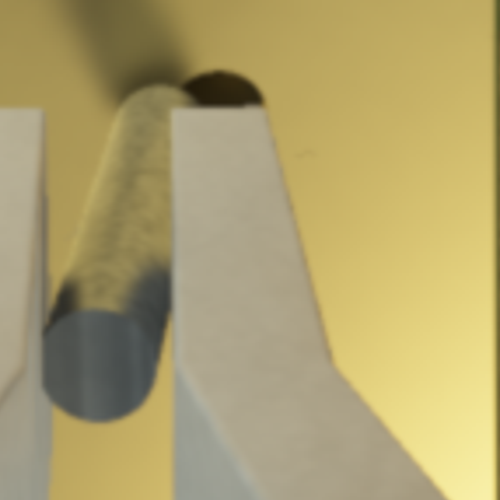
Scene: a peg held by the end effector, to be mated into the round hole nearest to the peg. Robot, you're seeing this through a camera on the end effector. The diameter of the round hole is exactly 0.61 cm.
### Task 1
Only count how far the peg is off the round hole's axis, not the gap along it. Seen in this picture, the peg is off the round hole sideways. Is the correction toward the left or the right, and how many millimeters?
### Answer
Toward the right, 4 mm

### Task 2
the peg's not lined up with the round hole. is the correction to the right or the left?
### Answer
to the right

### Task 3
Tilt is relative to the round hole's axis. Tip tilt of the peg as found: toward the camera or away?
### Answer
As found, the tip is tilted 9° away from the camera.

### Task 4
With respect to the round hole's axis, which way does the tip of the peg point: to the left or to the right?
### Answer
Right

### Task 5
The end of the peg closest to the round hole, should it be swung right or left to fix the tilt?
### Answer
It should be swung left.
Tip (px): (161, 131)
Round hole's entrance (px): (218, 114)
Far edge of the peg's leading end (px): (162, 177)
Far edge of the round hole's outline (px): (219, 158)
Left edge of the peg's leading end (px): (114, 131)
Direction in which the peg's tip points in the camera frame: [0.10, -0.18, 0.98]
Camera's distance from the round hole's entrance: 17.5 cm
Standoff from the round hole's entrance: 2 mm
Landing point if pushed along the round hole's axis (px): (161, 116)
